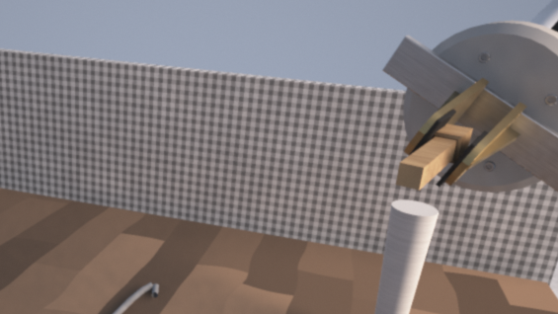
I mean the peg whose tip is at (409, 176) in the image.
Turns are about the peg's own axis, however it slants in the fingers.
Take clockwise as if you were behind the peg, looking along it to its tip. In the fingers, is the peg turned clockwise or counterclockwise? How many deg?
Clockwise, 26°
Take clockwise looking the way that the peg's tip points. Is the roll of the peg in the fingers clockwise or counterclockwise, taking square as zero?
Clockwise
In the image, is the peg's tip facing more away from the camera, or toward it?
Toward
